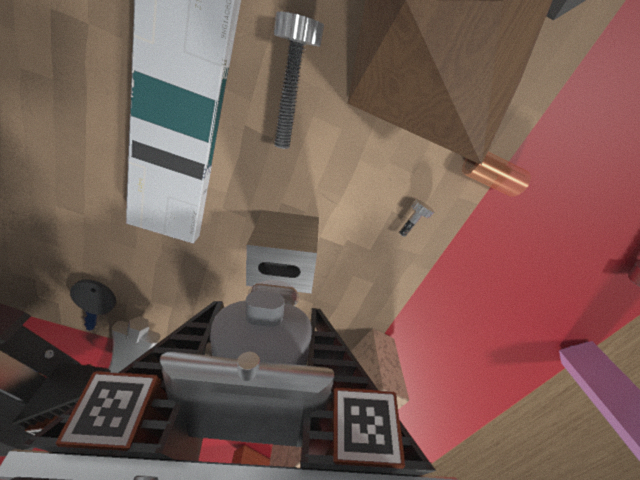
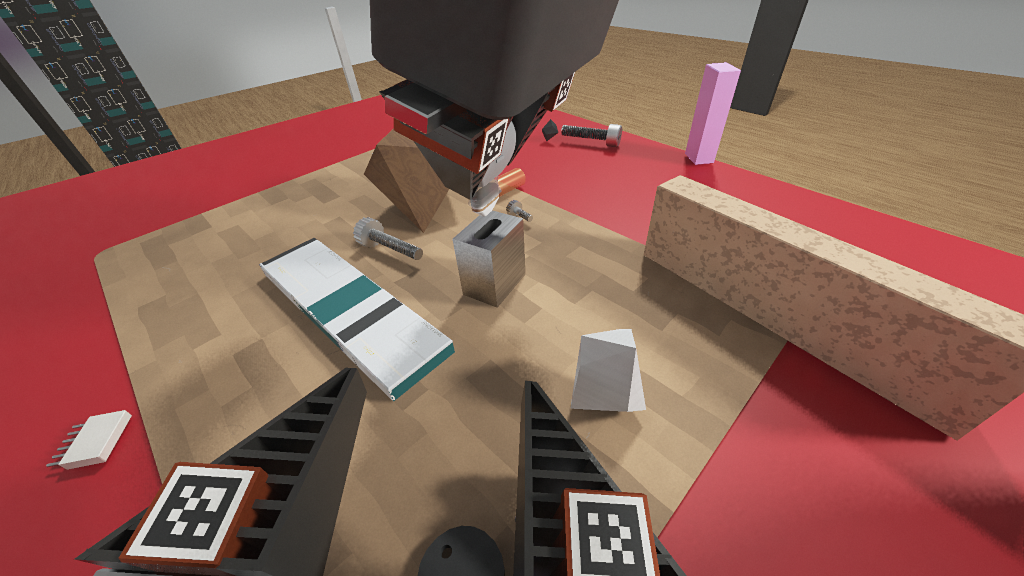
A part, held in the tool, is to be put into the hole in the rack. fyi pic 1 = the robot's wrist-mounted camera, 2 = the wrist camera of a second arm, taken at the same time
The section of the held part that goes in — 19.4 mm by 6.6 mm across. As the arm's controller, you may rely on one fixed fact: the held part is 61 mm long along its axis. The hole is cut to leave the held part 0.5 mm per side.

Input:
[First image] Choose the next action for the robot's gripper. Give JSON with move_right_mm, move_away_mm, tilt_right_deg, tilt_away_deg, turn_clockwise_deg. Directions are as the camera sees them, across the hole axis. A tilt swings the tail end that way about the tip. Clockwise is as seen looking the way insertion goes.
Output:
{"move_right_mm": -0.3, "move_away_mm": 0.0, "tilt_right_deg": 0, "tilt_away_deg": 0, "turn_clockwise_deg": 0}
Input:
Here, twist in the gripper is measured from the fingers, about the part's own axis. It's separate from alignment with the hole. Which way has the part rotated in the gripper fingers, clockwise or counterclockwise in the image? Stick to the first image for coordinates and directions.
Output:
Clockwise
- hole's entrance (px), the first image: (279, 270)
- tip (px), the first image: (276, 282)
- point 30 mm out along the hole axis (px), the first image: (268, 314)
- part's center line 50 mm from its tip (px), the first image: (252, 384)
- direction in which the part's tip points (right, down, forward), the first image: [0.02, -0.49, 0.87]
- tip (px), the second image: (486, 212)
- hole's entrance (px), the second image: (488, 228)
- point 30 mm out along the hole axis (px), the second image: (482, 175)
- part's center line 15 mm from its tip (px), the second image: (483, 185)
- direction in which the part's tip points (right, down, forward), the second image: [0.06, 0.74, 0.67]
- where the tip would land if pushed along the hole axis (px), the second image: (488, 228)
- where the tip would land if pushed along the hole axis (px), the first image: (279, 270)
